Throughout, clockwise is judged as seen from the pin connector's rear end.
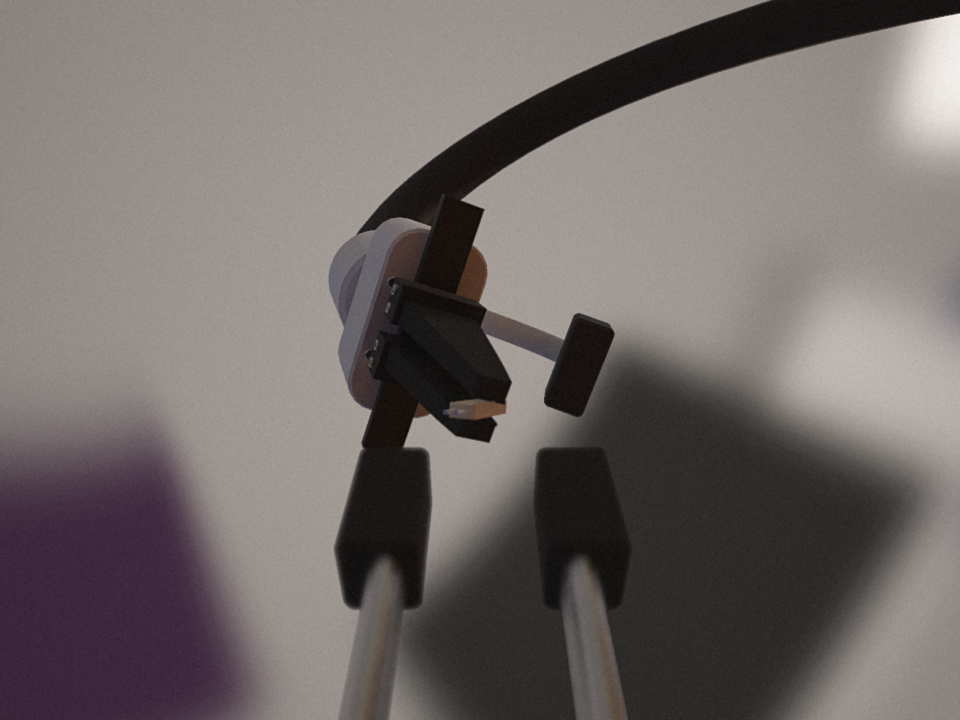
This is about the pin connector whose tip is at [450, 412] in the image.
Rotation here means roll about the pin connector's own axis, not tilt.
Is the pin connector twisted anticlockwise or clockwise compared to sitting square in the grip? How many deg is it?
Clockwise, 21 degrees
